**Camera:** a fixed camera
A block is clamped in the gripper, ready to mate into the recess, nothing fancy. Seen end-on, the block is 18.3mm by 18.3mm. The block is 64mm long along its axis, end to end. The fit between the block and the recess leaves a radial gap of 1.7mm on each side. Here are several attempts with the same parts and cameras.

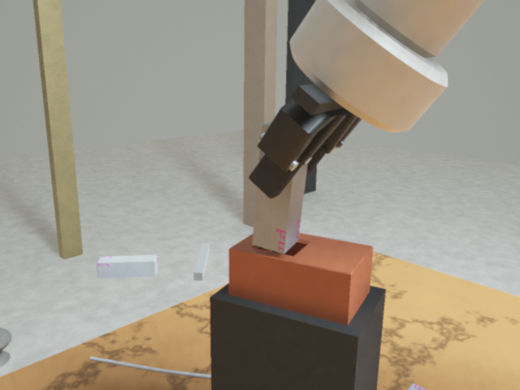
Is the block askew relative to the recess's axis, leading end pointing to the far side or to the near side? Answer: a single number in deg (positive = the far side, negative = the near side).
6
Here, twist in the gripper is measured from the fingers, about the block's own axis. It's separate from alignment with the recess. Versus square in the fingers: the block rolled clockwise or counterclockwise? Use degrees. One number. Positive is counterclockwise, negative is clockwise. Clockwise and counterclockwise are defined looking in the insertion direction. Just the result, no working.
0
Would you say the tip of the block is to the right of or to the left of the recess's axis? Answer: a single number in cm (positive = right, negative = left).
-0.3
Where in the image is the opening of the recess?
(281, 244)

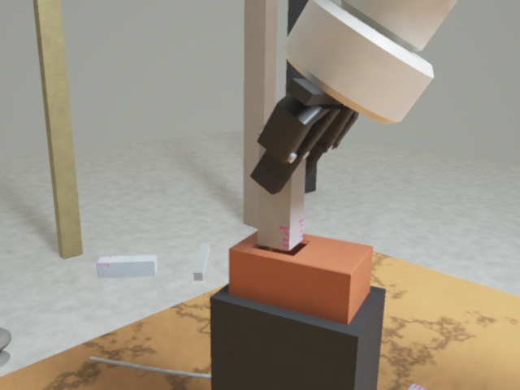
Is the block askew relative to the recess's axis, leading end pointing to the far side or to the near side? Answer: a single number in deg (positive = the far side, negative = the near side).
0
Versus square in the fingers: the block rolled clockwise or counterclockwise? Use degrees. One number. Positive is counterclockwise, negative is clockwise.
0
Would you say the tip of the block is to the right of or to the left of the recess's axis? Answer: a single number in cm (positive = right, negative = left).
-0.1
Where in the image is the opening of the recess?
(281, 244)

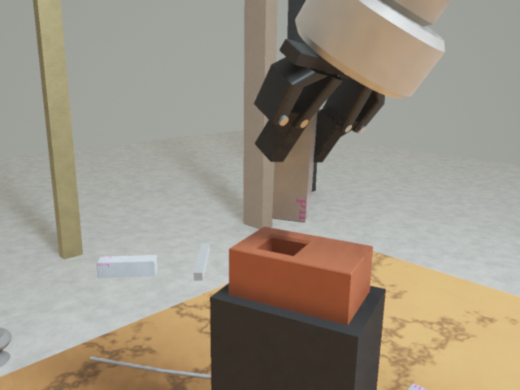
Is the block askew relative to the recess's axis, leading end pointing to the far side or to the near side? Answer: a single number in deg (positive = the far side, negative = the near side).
5
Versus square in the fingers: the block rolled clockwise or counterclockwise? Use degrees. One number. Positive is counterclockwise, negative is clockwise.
29
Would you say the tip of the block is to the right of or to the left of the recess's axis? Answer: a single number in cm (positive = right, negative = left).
0.5
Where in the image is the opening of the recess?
(281, 244)

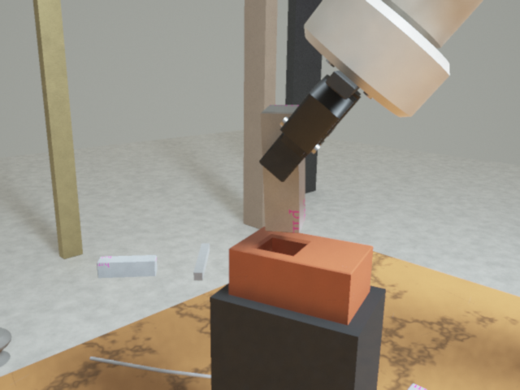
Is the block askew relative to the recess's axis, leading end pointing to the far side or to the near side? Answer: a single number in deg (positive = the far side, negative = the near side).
7
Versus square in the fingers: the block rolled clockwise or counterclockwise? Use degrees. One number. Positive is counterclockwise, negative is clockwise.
0
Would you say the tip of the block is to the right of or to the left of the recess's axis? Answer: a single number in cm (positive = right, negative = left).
0.2
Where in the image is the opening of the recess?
(281, 244)
